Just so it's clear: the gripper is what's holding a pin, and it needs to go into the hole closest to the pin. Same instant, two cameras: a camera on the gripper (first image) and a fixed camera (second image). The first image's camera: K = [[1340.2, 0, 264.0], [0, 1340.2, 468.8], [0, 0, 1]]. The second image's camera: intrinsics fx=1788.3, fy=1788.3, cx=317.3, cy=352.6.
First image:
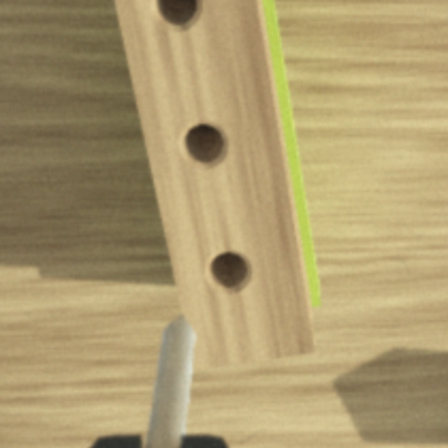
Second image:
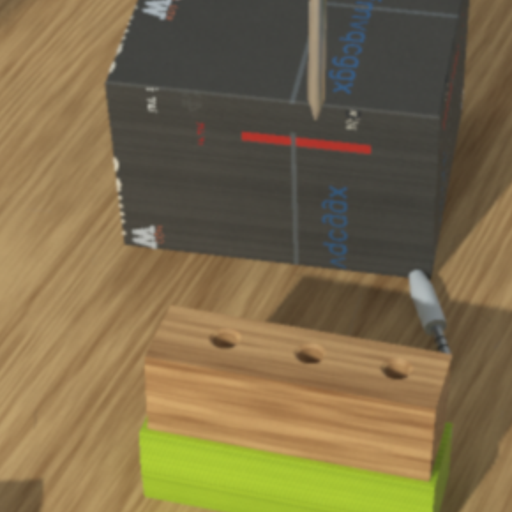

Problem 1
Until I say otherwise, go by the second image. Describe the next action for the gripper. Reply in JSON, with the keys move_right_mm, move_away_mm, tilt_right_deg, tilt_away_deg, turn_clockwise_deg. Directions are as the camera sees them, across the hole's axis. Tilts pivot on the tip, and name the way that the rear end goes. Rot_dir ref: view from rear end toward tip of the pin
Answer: {"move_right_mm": 0.4, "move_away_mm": -0.1, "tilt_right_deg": 1, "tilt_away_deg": 0, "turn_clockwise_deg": 0}
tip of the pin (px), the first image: (181, 316)
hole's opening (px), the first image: (203, 144)
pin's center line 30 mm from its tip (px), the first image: (166, 430)
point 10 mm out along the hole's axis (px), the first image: (201, 162)
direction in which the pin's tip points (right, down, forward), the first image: [0.00, -0.51, 0.86]
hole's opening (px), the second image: (310, 353)
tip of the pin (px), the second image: (315, 119)
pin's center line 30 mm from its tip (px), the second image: (317, 9)
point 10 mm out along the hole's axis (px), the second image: (311, 324)
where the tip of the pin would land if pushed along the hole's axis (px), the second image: (308, 353)
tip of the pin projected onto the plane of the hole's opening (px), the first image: (204, 147)
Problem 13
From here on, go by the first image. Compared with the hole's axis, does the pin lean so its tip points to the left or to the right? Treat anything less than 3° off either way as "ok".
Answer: ok
